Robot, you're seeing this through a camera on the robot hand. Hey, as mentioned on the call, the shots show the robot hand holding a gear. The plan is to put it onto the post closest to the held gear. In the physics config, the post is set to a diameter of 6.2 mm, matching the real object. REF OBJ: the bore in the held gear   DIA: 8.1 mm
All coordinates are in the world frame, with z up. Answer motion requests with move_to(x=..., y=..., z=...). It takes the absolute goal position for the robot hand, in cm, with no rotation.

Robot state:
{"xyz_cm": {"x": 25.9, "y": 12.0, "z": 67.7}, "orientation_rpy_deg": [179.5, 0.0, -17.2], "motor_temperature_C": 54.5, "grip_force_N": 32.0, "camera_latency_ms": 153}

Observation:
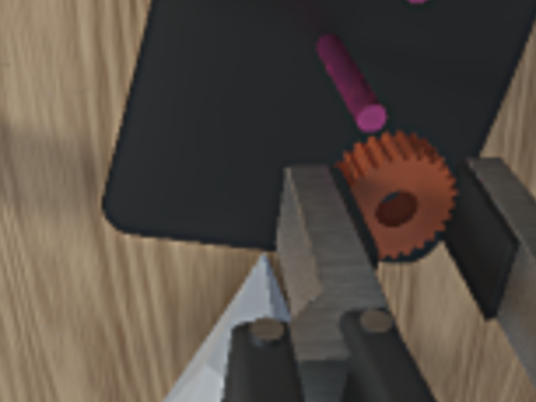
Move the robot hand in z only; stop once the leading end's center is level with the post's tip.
move_to(x=25.9, y=12.0, z=65.6)
